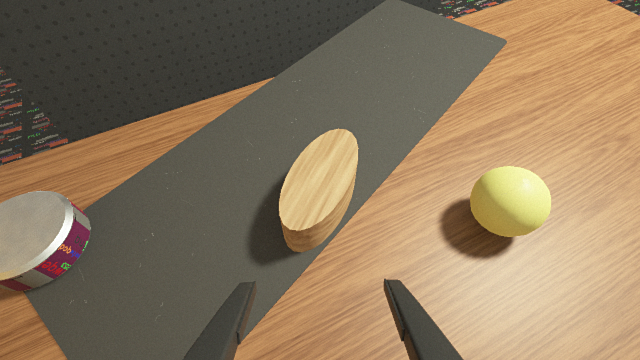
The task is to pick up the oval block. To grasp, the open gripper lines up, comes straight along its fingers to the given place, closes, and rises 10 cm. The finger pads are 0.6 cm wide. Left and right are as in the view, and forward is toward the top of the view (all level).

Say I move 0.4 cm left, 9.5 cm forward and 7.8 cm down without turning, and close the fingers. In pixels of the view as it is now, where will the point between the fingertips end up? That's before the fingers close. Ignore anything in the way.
(315, 206)

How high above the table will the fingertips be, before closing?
3.4 cm

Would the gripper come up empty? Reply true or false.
false

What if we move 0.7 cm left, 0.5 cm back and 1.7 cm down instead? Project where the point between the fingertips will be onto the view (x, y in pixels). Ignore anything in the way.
(306, 304)

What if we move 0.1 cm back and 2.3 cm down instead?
(320, 299)
